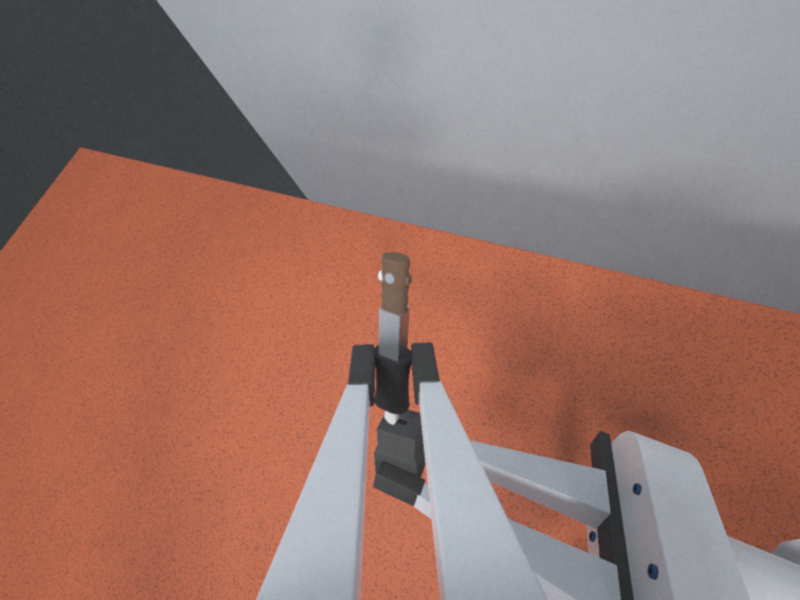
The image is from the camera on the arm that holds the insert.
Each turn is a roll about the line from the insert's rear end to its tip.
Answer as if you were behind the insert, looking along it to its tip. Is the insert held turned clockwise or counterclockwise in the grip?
clockwise

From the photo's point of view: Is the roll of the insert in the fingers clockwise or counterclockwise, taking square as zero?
clockwise
